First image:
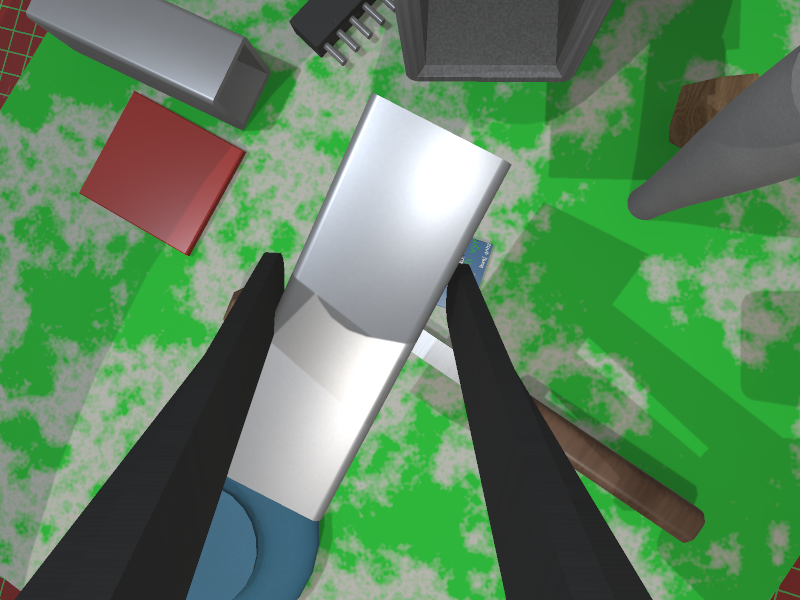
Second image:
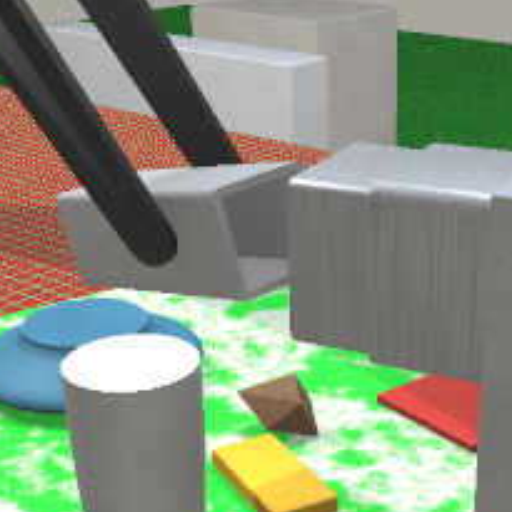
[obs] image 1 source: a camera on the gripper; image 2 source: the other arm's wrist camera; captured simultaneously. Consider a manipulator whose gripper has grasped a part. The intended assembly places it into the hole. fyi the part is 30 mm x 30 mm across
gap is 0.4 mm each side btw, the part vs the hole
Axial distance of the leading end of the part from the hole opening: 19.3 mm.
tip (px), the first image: [443, 135]
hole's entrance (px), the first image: [495, 37]
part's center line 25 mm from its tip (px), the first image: [393, 238]
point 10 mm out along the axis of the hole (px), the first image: [493, 85]
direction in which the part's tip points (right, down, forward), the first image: [0.44, -0.86, -0.26]
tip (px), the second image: [273, 230]
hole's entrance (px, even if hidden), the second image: [324, 238]
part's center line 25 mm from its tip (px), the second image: [221, 229]
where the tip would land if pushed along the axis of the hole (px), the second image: [341, 240]
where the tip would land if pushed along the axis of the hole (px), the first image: [448, 46]

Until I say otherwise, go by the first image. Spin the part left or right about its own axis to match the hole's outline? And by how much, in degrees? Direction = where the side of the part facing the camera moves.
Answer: 2 degrees left

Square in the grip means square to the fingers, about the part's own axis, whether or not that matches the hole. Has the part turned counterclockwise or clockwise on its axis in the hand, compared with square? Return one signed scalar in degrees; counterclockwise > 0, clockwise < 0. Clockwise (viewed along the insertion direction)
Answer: 11

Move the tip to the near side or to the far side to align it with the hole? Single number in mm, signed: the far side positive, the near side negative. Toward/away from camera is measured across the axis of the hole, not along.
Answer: -3.2

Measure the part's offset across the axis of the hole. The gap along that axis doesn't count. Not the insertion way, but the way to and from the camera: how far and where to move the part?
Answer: 3.2 mm closer to the camera

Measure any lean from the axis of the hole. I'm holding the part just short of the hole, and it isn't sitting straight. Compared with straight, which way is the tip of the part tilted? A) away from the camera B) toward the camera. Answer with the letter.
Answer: B

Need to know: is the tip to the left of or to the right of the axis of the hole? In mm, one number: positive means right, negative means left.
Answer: -9.9

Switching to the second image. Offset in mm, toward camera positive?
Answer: -10.4 mm
